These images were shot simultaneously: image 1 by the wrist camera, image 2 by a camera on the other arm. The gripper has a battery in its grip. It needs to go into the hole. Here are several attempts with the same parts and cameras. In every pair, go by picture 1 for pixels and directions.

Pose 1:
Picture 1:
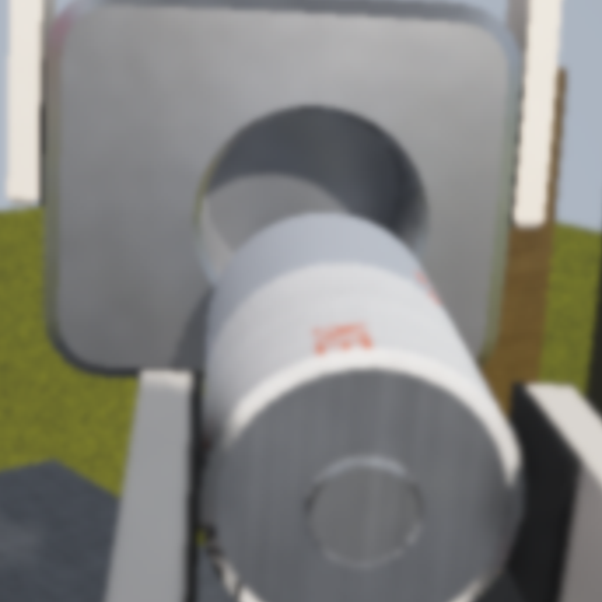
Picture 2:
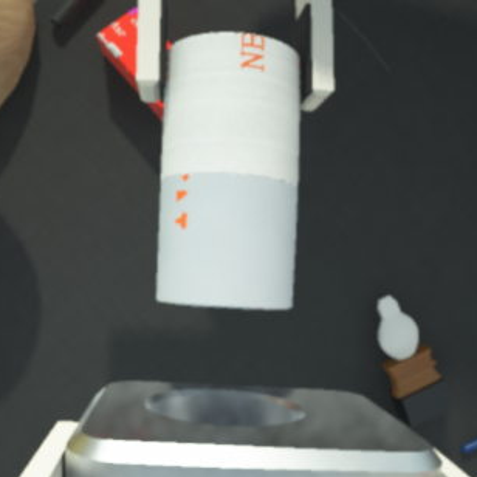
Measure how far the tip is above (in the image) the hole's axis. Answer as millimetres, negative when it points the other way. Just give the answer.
-8
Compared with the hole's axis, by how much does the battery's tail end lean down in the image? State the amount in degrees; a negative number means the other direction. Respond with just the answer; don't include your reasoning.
0
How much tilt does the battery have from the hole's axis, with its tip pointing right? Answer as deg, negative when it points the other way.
0
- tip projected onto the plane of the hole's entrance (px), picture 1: (312, 282)

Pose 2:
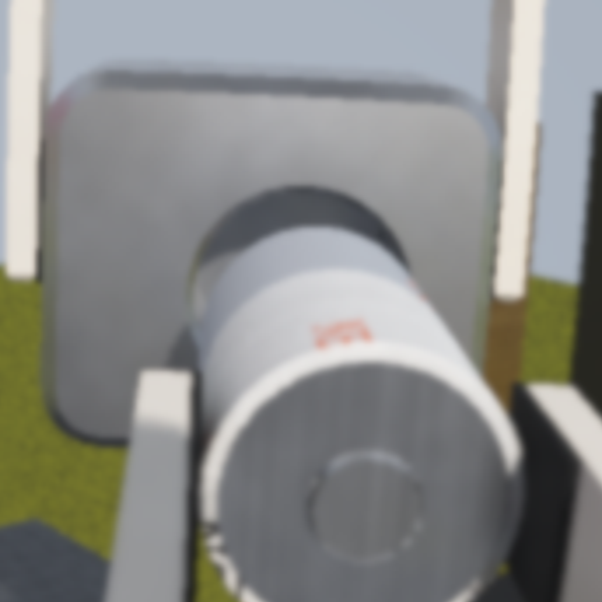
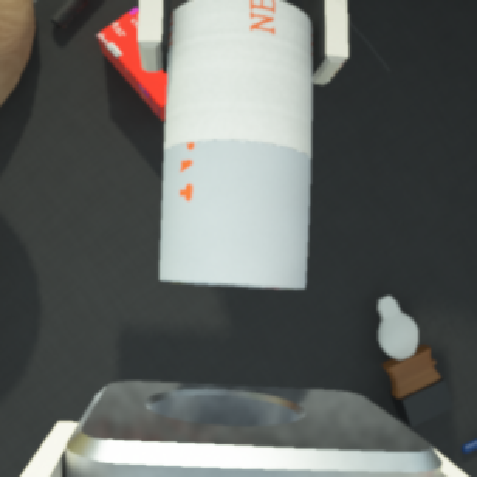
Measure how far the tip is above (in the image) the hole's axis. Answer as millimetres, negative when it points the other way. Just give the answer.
1
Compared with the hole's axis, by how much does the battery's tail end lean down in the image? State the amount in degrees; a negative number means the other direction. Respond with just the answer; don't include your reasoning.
0
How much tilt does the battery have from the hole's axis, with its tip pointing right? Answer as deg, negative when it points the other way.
0
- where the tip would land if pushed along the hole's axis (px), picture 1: (300, 294)

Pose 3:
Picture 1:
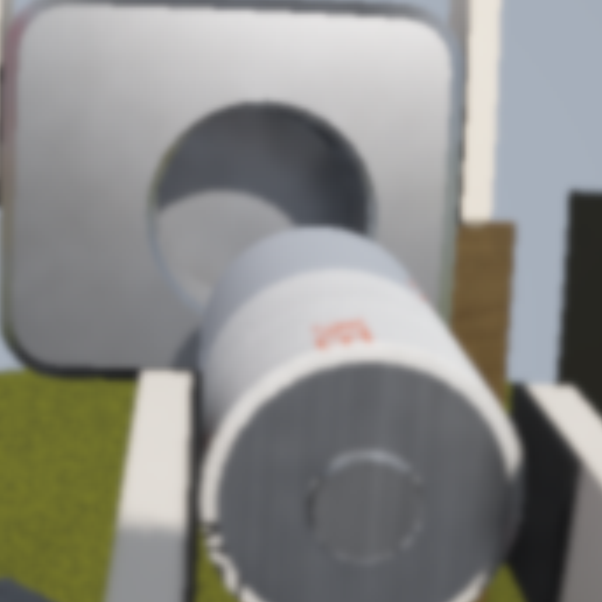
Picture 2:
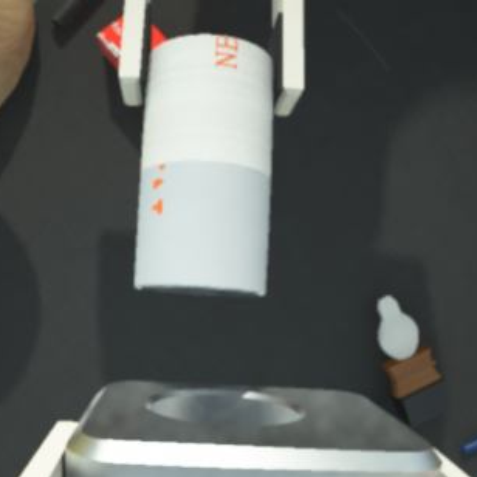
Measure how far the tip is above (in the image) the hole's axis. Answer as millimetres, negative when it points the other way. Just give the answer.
-12
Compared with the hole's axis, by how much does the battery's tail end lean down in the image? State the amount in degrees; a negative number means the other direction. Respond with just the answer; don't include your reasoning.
5
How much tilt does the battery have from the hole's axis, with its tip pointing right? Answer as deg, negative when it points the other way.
1
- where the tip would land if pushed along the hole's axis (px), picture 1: (298, 311)
